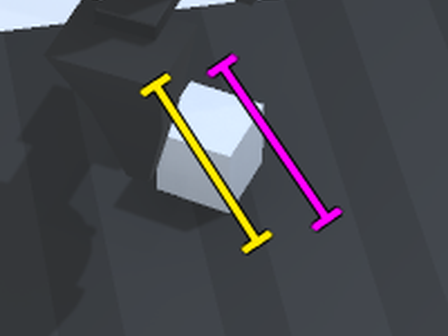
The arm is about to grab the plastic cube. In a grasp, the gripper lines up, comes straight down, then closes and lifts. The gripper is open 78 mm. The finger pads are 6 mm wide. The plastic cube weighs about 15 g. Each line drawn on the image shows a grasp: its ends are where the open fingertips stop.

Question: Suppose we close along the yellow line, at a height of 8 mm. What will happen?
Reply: It's held firmly, and lifts cleanly.
